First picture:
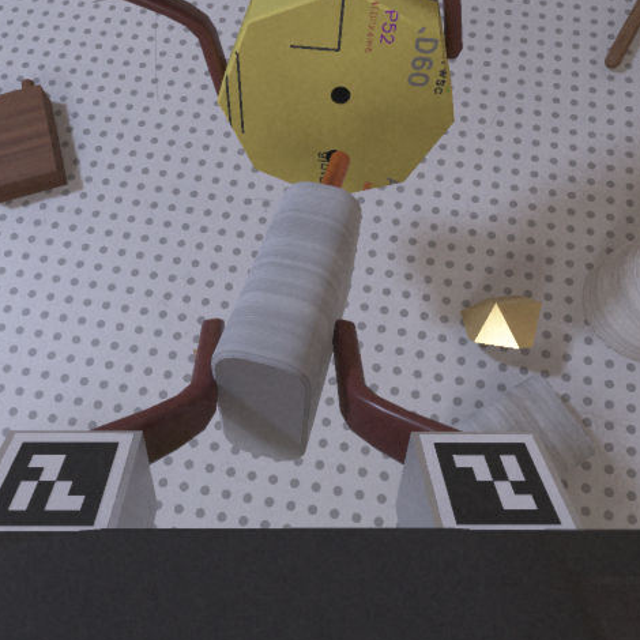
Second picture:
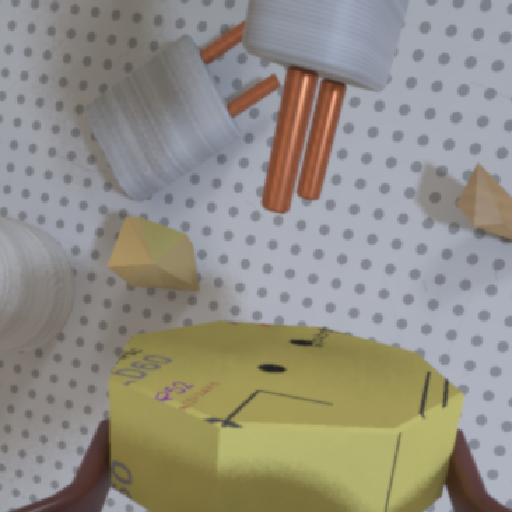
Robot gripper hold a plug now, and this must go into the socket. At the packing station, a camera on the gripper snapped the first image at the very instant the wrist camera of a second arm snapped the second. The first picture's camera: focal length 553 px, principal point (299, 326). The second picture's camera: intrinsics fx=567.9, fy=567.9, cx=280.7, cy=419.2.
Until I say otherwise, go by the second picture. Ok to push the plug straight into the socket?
No. Swing the plug's rear end 7.7 deg left and 7.4 deg to the far side, pivoting on its leading end. Move the plug 1.7 mm right and 1.2 mm to the far side. Then push it straight in.
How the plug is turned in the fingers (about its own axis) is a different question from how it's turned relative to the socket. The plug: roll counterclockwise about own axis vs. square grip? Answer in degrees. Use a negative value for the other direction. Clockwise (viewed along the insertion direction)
0.0
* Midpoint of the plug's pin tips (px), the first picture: (337, 193)
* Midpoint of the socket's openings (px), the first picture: (337, 127)
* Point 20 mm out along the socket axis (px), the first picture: (332, 182)
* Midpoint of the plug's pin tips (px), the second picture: (292, 203)
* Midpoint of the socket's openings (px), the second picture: (287, 354)
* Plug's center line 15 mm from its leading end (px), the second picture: (315, 99)
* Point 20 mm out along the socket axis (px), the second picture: (299, 238)
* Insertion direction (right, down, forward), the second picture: [-0.09, 0.92, 0.38]
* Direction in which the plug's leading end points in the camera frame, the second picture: [-0.22, 0.84, 0.49]
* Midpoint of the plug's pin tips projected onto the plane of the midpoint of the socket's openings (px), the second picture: (278, 355)
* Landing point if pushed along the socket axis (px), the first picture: (342, 123)
